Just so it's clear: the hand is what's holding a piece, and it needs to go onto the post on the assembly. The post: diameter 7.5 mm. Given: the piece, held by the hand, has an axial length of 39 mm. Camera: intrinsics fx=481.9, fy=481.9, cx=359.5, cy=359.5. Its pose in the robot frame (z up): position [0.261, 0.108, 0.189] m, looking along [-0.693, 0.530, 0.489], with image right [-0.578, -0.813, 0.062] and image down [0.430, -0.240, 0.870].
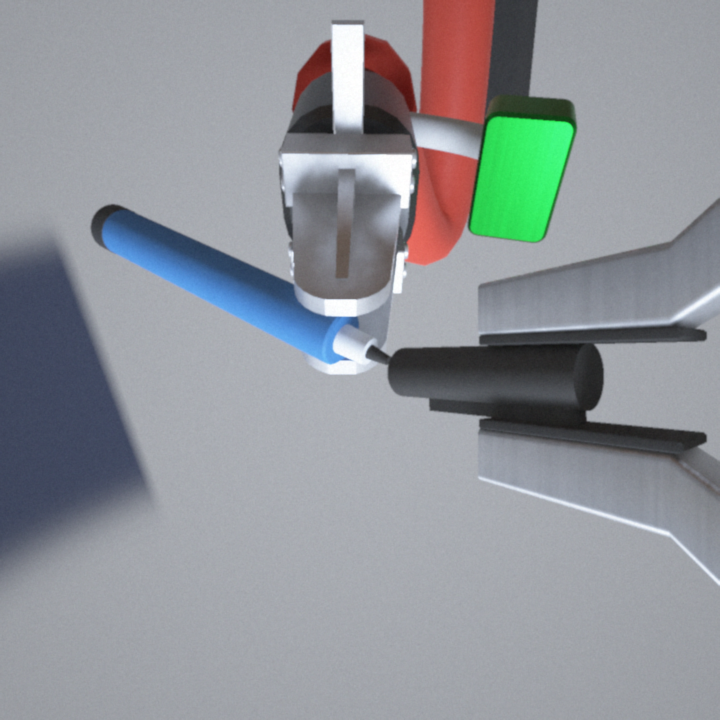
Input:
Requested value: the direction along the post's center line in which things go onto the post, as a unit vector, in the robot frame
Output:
[0.00, 0.98, -0.19]

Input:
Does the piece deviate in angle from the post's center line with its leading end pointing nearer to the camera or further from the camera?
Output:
further

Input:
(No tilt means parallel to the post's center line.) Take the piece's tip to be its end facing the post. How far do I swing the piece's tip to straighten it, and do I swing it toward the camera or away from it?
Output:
27.0°, toward the camera

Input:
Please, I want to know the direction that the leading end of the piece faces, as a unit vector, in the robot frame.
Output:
[-0.15, 0.93, 0.33]

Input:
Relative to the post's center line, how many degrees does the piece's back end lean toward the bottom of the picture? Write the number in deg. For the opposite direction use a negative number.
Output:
-17.5

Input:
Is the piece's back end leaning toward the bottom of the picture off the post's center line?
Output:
no

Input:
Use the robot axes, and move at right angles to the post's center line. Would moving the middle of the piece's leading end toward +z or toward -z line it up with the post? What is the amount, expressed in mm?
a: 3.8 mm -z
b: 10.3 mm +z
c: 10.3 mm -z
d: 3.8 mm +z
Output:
d

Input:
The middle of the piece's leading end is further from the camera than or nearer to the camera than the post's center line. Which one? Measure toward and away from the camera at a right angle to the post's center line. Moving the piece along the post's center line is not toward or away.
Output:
nearer

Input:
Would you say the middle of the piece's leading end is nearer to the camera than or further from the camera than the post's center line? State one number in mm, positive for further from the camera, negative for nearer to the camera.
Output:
-7.1

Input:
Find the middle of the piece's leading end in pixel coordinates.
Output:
[403, 372]

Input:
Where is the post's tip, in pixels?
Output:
[388, 360]

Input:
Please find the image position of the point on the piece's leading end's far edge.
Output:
[419, 376]

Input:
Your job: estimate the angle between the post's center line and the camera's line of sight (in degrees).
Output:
67.9°

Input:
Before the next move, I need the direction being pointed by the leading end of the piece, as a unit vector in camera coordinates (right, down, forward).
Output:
[-0.65, 0.00, 0.76]

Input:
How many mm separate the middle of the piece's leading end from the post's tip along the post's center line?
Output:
7.2 mm

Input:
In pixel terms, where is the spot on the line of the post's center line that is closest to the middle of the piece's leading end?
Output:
[415, 373]
